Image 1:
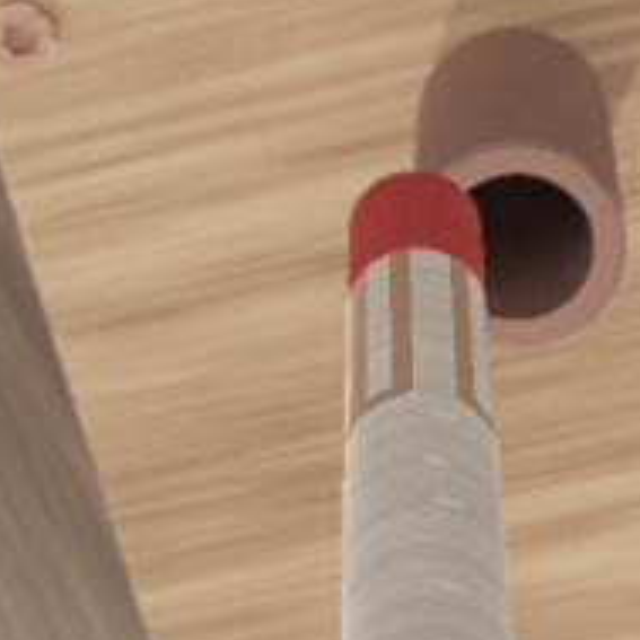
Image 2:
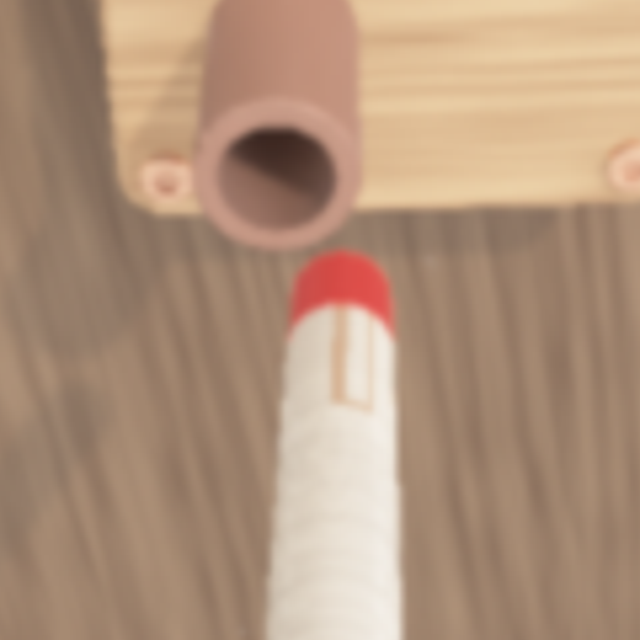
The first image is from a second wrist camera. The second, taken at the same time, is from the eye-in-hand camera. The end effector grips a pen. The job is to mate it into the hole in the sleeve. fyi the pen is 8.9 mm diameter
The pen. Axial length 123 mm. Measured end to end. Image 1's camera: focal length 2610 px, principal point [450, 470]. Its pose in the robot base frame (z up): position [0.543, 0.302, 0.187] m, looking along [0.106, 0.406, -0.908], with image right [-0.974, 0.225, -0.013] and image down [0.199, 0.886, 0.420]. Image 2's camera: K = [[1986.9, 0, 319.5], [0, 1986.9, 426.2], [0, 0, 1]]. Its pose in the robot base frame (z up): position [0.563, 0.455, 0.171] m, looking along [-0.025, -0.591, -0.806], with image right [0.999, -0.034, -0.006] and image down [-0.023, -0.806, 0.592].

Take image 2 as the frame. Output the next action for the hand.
Tilt the pen's rear end 7.7° farther from the camera, pivoting on its leading end. Move the pen 6.1 mm left and 6.3 mm closer to the camera. Then guide it straight in.
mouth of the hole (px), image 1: [516, 247]
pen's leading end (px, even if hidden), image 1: [414, 223]
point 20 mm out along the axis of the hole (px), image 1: [519, 353]
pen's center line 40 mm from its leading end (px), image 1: [424, 553]
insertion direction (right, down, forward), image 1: [0.01, -0.42, 0.91]
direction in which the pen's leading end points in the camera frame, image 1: [-0.03, -0.53, 0.85]
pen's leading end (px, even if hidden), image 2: [341, 292]
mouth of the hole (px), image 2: [276, 178]
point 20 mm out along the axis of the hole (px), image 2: [271, 295]
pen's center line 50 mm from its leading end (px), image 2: [334, 598]
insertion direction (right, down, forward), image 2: [0.01, -0.59, 0.81]
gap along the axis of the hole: 9.4 mm
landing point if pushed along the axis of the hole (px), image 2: [340, 238]
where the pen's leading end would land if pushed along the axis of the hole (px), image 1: [417, 179]
